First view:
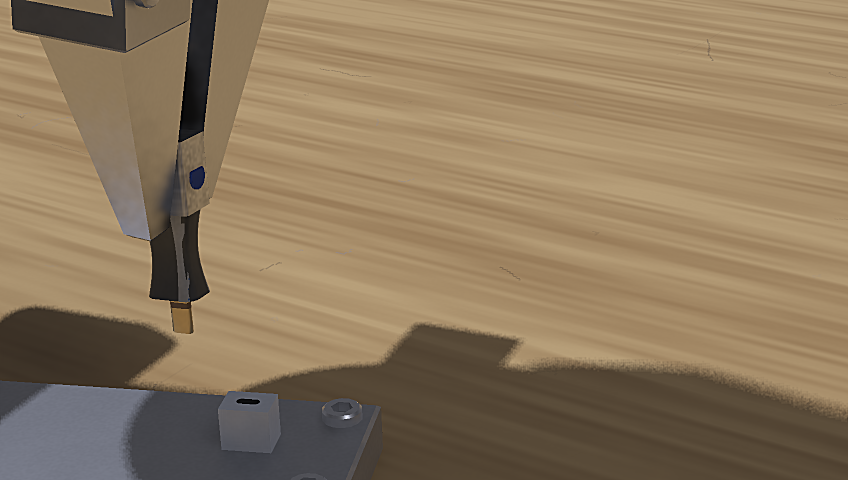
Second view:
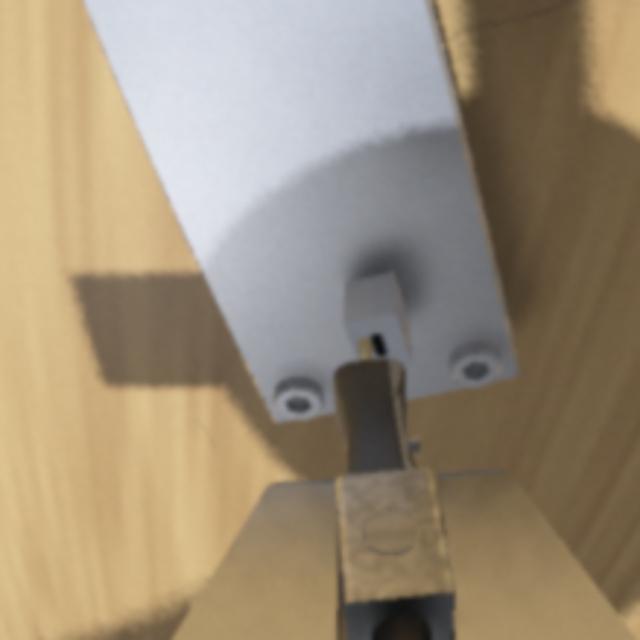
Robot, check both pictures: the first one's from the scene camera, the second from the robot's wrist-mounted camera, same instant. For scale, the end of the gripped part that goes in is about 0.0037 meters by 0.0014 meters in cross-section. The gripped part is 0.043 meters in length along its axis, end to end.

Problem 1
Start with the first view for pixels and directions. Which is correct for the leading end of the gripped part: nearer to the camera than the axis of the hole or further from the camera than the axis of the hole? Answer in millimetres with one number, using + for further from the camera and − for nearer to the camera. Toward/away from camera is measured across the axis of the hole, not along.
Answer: +4.4

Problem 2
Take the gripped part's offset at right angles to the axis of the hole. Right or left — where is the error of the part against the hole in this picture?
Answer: Left

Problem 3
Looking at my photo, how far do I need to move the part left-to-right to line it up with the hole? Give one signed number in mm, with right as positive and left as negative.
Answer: +9.3 mm

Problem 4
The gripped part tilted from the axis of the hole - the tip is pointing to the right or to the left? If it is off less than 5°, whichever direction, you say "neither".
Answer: neither

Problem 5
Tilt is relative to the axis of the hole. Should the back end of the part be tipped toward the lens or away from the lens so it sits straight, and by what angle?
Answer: Toward the lens, 5.7°

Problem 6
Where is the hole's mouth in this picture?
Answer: (248, 401)

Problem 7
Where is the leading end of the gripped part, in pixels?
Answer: (183, 331)

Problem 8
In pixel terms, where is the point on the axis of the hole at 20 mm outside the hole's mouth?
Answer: (238, 291)

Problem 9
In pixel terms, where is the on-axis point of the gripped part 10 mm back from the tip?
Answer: (177, 273)

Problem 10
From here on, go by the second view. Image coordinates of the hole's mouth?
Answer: (378, 344)

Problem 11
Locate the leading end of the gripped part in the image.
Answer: (364, 350)

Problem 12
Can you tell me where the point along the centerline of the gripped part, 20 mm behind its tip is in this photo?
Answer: (384, 504)

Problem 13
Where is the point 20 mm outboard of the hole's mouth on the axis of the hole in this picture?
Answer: (381, 479)

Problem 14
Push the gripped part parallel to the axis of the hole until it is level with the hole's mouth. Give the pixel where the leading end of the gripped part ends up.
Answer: (364, 277)

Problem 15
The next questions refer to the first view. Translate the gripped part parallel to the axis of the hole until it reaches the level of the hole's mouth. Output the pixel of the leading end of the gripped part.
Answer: (189, 394)
